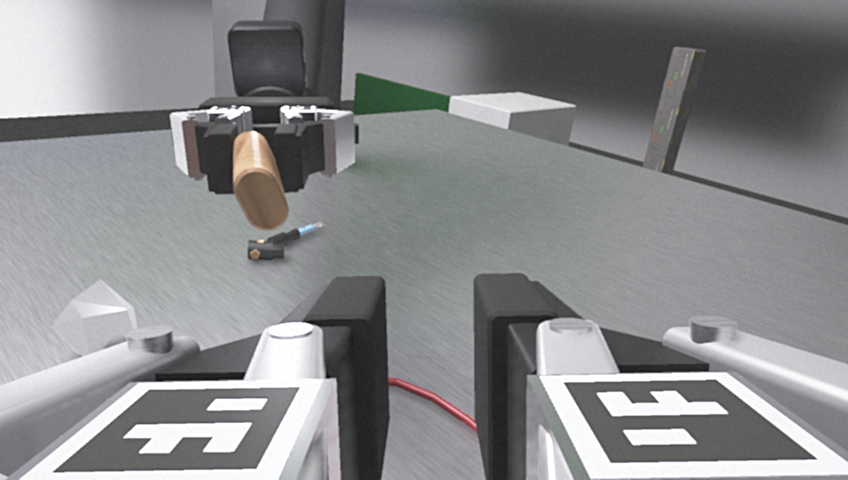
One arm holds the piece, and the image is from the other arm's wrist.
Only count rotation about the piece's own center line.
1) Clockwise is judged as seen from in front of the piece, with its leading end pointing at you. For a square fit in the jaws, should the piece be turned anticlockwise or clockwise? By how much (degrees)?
20 degrees clockwise
